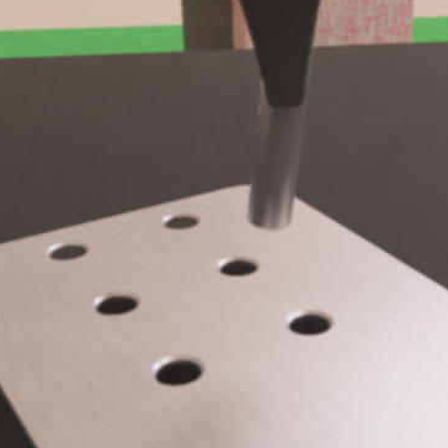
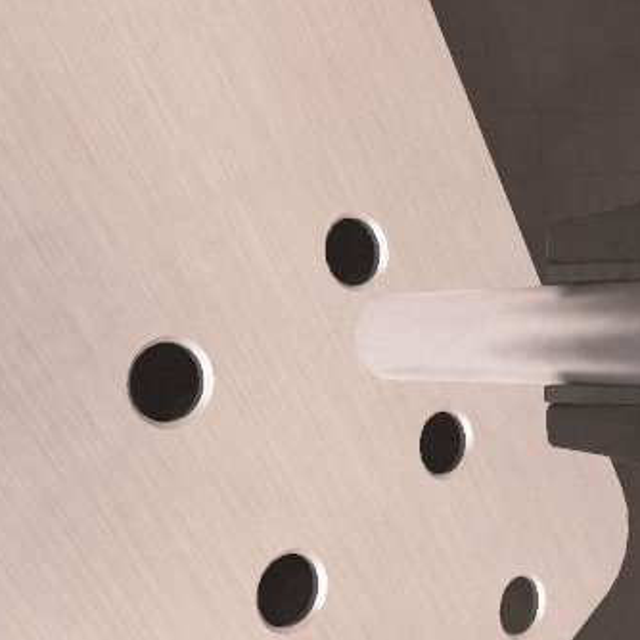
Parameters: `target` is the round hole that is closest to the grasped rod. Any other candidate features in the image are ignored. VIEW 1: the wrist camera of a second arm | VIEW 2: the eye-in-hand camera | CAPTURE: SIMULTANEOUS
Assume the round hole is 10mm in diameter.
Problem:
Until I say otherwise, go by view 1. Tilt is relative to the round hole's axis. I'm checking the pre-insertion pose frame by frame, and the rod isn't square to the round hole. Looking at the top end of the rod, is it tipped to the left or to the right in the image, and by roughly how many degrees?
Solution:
To the right, about 7°
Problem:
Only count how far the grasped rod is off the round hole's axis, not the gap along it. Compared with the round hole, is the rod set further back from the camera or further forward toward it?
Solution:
Further forward
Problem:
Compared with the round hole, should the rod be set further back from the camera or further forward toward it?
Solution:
Further back
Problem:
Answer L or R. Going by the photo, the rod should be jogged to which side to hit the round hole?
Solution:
R
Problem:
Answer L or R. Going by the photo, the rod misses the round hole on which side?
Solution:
L
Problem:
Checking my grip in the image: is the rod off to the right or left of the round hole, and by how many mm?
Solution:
Left, 9 mm
